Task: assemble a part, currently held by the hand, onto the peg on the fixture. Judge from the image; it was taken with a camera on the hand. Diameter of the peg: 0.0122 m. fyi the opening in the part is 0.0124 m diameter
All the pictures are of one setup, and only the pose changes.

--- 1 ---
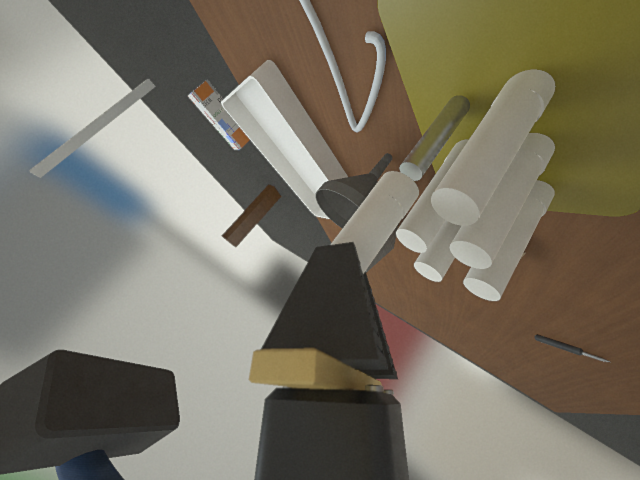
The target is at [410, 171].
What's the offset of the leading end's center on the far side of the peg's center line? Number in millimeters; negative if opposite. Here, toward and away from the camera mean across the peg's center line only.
0.1
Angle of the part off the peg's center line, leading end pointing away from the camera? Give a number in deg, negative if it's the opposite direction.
0
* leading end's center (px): [400, 186]
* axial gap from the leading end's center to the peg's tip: 10.3 mm

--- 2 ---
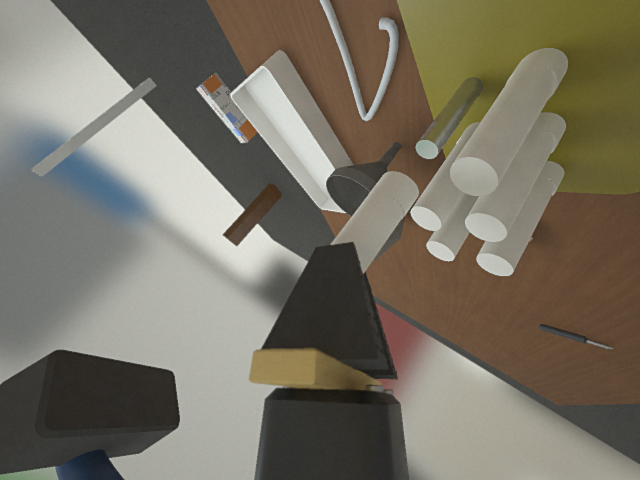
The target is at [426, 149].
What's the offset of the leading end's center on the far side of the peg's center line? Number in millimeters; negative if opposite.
0.0
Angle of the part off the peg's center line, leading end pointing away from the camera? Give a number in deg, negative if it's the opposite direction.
0
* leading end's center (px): [400, 186]
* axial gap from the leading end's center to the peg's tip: 27.2 mm

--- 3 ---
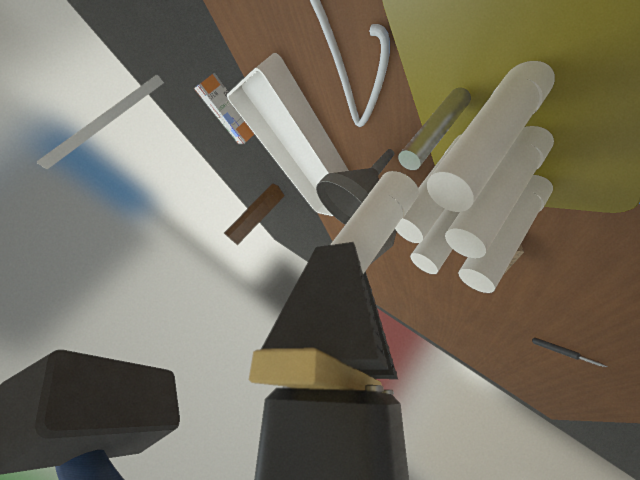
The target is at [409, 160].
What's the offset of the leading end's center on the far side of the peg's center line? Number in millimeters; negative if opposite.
0.6
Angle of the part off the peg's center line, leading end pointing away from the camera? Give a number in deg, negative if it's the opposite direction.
0
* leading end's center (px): [400, 186]
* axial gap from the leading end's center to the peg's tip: 14.8 mm

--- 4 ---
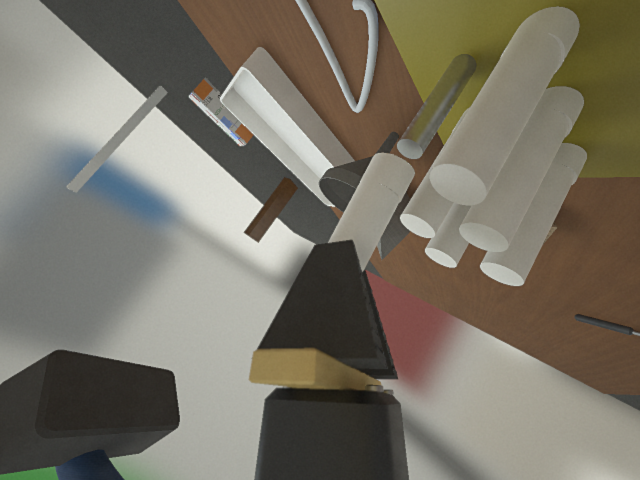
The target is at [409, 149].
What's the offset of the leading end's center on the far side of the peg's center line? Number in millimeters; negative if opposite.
1.0
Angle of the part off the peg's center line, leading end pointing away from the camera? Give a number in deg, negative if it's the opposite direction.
-8
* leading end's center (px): [393, 165]
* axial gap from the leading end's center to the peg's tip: 10.3 mm

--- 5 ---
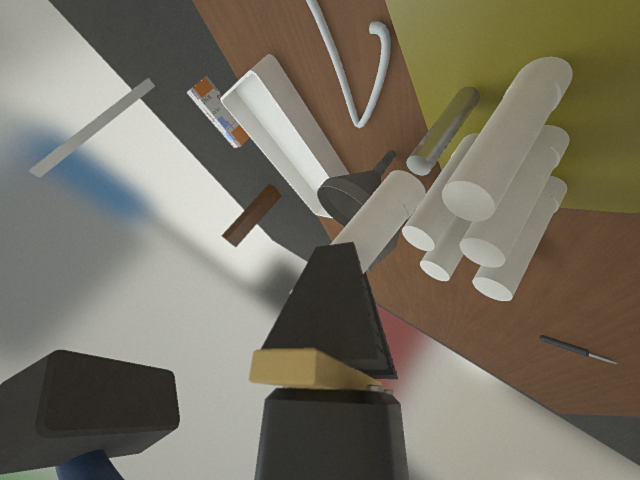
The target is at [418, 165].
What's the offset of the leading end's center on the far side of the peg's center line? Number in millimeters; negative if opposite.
2.3
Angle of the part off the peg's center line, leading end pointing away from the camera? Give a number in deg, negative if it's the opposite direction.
-4
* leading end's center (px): [406, 185]
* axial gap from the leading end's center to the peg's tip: 11.1 mm

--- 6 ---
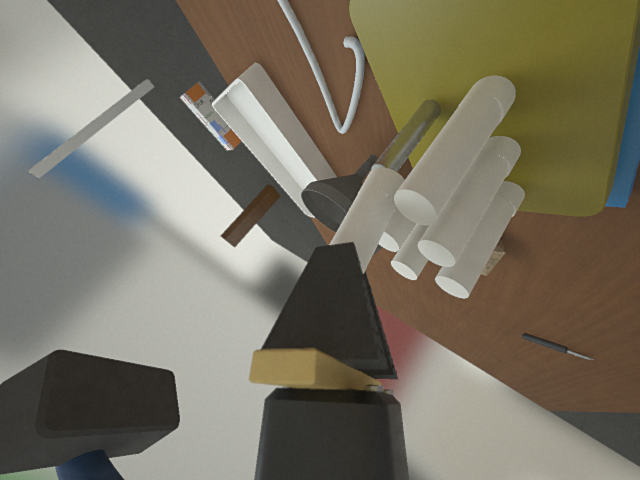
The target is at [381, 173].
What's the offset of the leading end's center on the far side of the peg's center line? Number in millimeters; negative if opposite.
-2.8
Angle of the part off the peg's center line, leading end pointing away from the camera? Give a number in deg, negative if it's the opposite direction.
3
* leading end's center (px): [387, 181]
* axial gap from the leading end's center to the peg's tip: 3.9 mm

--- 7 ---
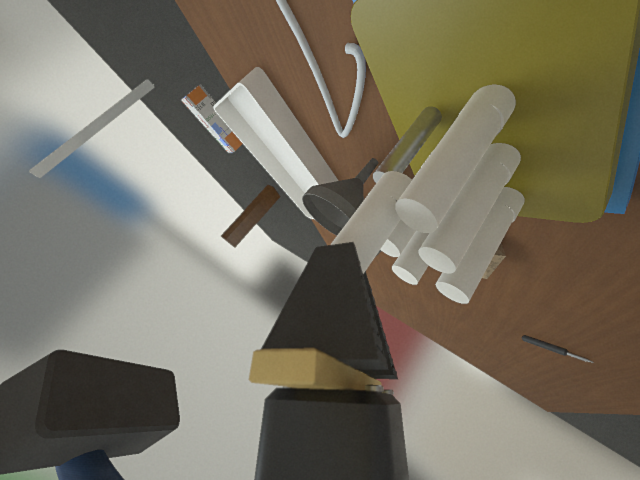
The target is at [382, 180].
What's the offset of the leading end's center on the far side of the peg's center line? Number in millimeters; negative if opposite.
-7.1
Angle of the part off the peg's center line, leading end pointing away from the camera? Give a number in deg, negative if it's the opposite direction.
0
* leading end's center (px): [399, 186]
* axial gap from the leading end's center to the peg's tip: 2.0 mm
